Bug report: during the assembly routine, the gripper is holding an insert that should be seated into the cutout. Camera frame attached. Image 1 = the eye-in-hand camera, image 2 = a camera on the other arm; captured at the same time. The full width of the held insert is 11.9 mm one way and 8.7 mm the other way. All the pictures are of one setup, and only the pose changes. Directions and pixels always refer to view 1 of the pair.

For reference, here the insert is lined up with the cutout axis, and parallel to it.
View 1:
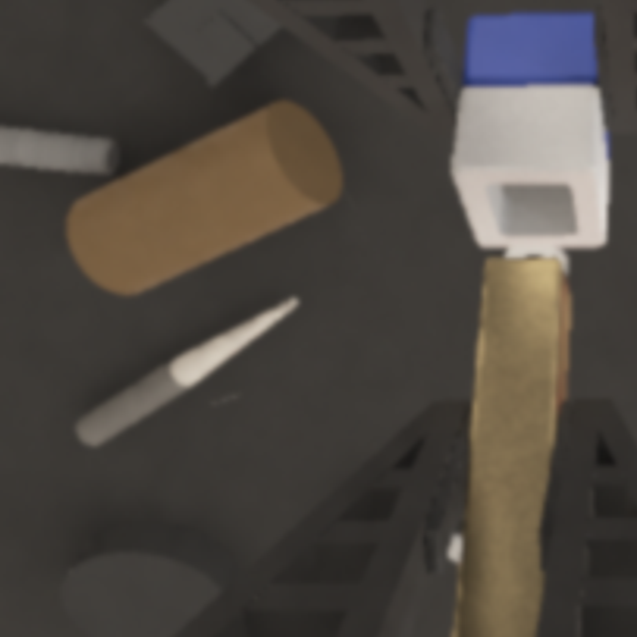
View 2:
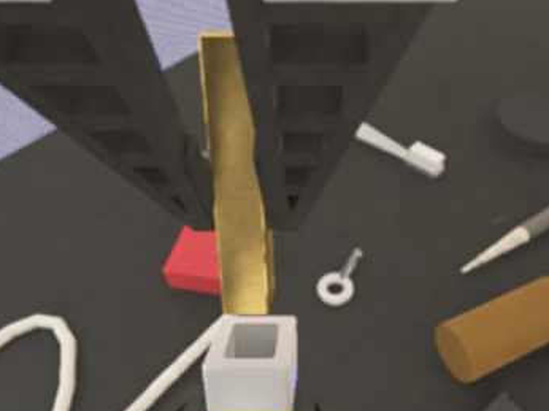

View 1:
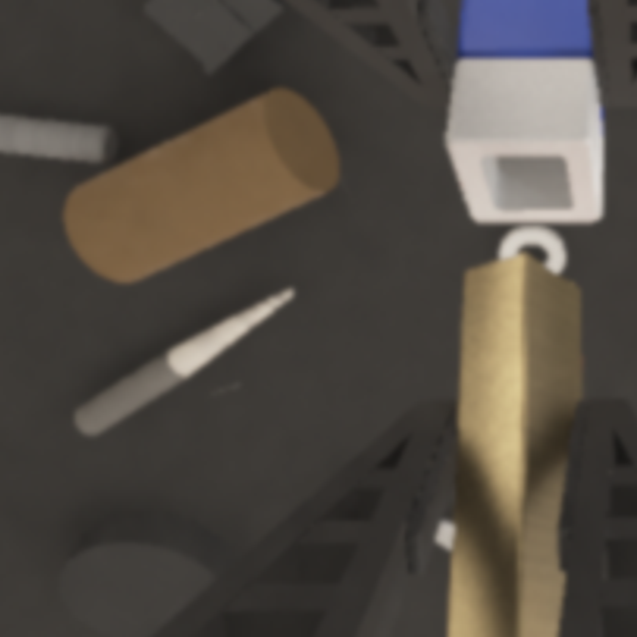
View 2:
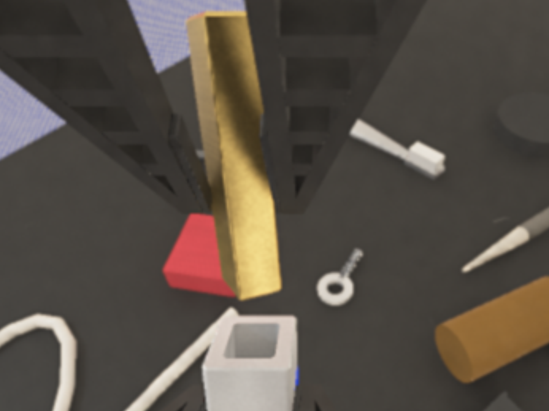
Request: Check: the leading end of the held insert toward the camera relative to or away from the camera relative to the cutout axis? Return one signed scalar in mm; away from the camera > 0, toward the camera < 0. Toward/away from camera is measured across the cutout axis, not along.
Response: 1.6

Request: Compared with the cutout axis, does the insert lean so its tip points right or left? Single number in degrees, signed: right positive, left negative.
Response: -2.6
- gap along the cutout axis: 11.6 mm

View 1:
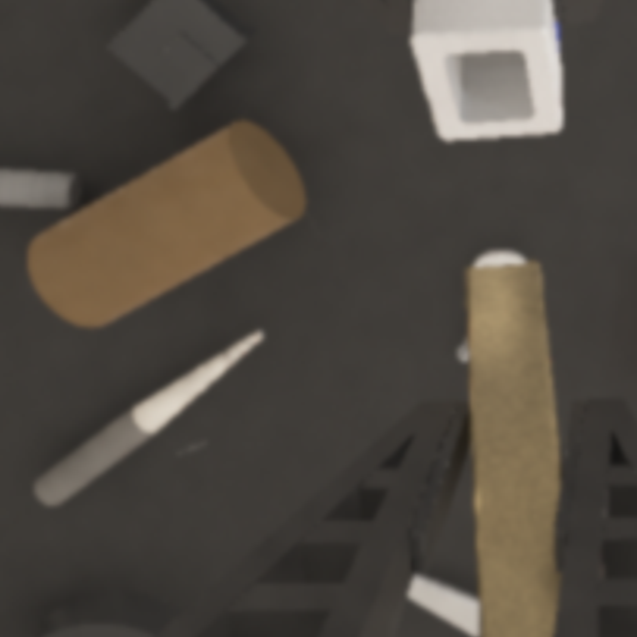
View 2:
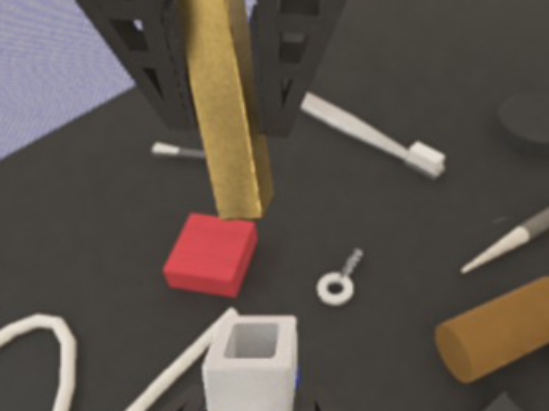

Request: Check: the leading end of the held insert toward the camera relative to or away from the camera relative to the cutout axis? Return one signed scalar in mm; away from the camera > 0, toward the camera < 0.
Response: 8.7

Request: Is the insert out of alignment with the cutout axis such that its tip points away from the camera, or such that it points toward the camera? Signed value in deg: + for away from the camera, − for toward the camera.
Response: 8.1

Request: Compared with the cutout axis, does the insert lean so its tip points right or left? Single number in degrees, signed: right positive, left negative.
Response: -3.7
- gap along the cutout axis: 25.5 mm
